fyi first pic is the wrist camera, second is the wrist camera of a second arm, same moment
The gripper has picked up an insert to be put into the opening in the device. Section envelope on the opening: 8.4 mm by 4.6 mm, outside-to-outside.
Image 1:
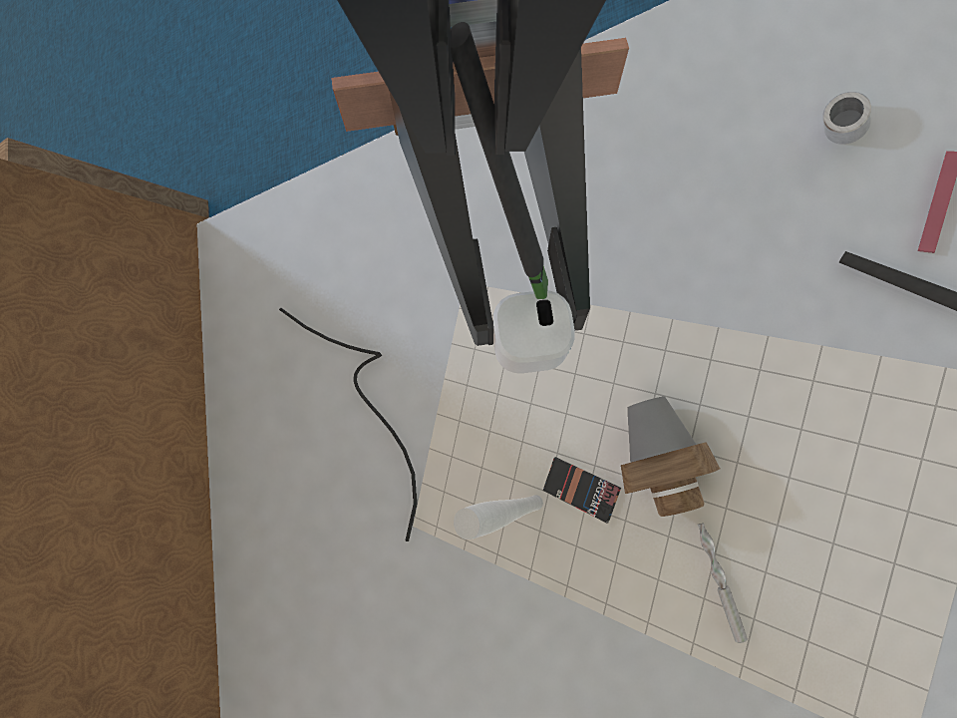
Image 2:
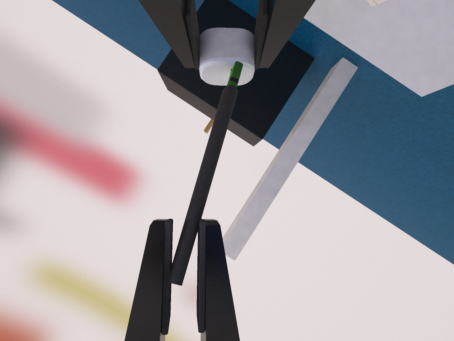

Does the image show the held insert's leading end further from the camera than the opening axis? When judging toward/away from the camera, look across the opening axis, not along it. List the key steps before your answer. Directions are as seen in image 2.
Image 2: tip at (237, 67), opening at (235, 72)
Image 1: tip at (542, 289), opening at (544, 312)
Let g be the gap along the axis, d the offset away from image 2's camera, and s the offset to the right in image 2
s ≈ 0.6 mm
In image 2 it looks -2.0 mm out along the axis: 0.9 g + 0.44 d = -2.0
In image 1 it looks 6.5 mm out along the axis: 0.33 g - 0.82 d + 0.46 s = 6.5
Solving: g = 1.2 mm, d = -7.1 mm
Answer: no

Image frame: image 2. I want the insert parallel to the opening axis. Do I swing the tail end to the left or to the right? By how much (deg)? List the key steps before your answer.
Tip at (237, 67)
50 mm back along its center line: (205, 175)
If it were straight, that would be at (237, 188)
The difference has a component of 29.5 px to the left
At about 2.71 px/mm, that's 29.5 / 2.71 = 10.9 mm
Its tail end leans asin(10.9 / 50) = 13° that way, so its tip points to the right
Answer: right, 13°

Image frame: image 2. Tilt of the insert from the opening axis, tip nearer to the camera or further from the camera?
further

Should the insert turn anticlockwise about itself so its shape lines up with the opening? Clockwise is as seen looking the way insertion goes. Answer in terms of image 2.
yes

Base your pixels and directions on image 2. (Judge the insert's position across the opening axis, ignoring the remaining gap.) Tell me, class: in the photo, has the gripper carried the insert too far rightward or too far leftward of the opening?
It has carried it too far rightward.

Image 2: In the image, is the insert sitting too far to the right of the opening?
Yes

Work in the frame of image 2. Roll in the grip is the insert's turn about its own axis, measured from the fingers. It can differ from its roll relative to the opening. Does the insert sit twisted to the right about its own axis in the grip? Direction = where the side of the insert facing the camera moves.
yes
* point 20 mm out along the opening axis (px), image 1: (552, 289)
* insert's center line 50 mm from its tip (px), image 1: (503, 171)
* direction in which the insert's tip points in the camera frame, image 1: [0.27, 0.46, 0.84]
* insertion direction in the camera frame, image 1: [0.01, 0.24, 0.97]
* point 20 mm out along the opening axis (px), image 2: (235, 116)
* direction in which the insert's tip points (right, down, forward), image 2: [0.23, -0.88, 0.41]
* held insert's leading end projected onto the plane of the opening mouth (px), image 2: (237, 64)
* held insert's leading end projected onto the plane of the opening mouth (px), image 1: (541, 291)
